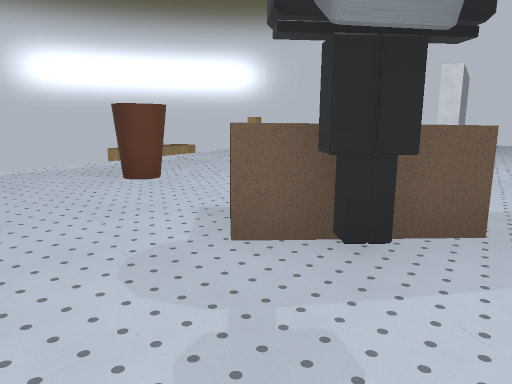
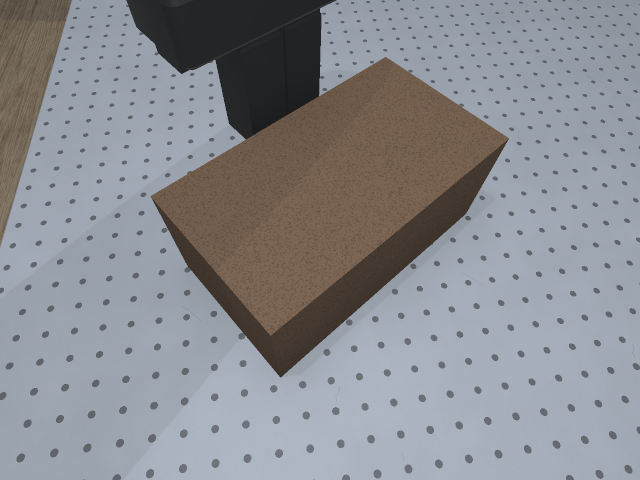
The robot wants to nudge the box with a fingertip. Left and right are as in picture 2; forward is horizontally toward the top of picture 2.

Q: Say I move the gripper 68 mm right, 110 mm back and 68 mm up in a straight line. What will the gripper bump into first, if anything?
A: The box
